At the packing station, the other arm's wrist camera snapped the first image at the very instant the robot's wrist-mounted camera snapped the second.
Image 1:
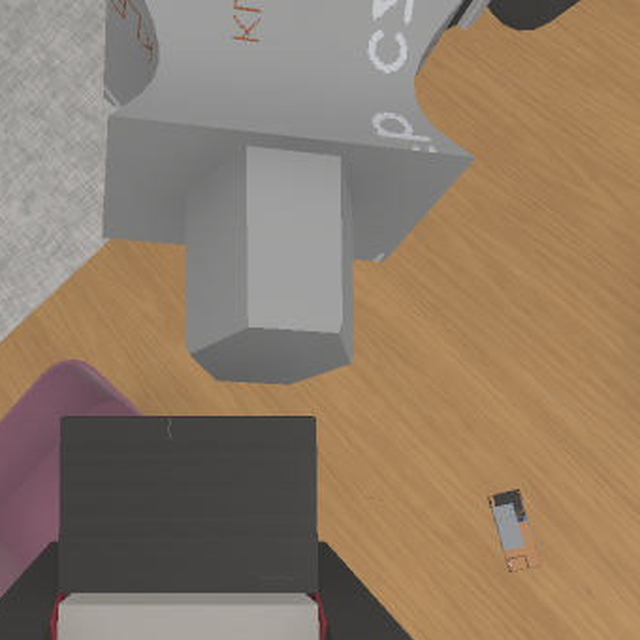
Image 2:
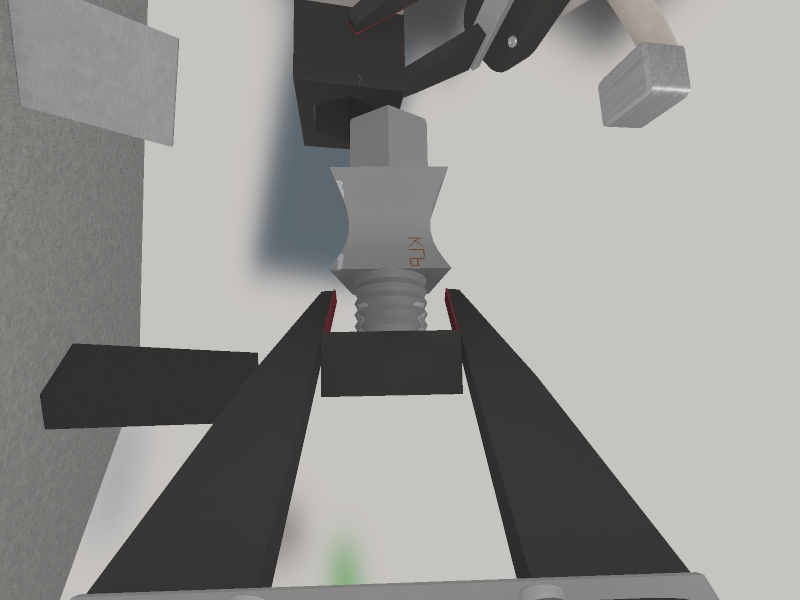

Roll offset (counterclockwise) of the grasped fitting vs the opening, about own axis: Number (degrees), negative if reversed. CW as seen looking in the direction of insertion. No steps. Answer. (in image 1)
9.0
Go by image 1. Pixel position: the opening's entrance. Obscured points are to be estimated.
[188, 443]
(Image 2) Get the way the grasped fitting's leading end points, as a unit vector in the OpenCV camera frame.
[-0.02, -0.99, 0.10]
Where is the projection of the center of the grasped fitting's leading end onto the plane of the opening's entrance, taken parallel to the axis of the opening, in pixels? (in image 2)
[388, 101]
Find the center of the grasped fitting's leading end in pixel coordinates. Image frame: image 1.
[271, 359]
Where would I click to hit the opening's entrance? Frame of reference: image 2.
[348, 121]
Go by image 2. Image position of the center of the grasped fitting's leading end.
[388, 130]
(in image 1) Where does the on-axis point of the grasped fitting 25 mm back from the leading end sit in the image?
[270, 219]
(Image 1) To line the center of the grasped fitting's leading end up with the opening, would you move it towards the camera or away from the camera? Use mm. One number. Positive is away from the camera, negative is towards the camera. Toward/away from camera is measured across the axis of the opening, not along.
13.0
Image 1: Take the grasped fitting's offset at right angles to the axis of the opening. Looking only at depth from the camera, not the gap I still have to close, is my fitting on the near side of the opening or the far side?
It's on the near side.
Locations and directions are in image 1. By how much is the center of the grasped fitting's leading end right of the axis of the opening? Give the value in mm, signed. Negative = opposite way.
15.3
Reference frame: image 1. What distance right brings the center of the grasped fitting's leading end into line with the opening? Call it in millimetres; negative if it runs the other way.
-15.3
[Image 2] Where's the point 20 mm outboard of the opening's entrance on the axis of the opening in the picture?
[348, 169]
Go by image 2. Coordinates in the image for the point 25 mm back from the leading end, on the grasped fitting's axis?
[389, 197]
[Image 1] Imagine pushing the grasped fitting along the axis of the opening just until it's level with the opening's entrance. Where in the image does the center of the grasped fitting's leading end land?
[271, 424]
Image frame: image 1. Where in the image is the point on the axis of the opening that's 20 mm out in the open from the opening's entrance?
[188, 342]
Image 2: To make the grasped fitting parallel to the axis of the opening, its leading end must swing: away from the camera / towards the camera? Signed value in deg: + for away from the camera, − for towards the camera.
0.0
